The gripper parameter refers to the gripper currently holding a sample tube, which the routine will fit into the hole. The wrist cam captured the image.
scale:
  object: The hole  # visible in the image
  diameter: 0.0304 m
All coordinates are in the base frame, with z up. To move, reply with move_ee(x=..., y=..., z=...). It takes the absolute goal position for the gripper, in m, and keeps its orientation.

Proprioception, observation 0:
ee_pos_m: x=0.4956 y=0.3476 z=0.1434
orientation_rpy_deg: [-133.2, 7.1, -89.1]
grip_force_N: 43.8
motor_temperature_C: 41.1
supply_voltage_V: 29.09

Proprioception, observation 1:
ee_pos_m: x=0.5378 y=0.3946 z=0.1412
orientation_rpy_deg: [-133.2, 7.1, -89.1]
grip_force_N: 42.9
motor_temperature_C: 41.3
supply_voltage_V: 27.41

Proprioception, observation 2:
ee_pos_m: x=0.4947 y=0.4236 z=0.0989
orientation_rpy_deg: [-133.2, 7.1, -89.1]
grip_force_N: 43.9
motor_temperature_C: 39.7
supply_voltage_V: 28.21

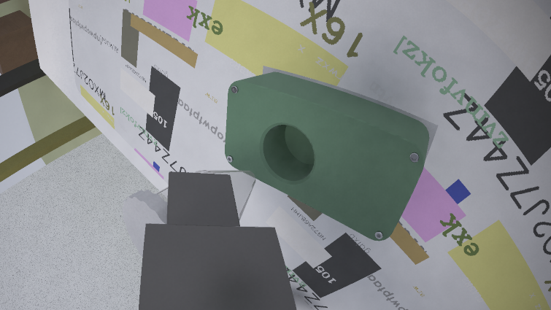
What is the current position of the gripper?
x=0.4947 y=0.4236 z=0.0989

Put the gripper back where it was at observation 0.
move_ee(x=0.4956, y=0.3476, z=0.1434)

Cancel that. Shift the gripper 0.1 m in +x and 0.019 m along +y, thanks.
move_ee(x=0.5947, y=0.4426, z=0.0989)

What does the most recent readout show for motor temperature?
39.7 C
